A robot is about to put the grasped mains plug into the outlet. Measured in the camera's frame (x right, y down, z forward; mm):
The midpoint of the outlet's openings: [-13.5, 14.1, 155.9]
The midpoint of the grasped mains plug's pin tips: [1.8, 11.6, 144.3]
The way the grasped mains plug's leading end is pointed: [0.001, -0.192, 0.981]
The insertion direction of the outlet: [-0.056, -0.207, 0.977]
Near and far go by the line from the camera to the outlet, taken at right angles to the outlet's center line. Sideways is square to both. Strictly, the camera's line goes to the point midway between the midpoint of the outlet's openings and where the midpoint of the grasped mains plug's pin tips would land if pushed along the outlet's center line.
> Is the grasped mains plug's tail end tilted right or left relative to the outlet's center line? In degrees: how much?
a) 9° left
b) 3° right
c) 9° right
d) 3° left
d
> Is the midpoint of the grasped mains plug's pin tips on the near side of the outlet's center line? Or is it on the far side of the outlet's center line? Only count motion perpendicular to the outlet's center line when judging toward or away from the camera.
Near side
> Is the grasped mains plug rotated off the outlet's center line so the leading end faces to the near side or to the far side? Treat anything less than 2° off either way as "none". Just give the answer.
none
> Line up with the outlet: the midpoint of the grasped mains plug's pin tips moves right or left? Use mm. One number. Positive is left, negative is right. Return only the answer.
15.0
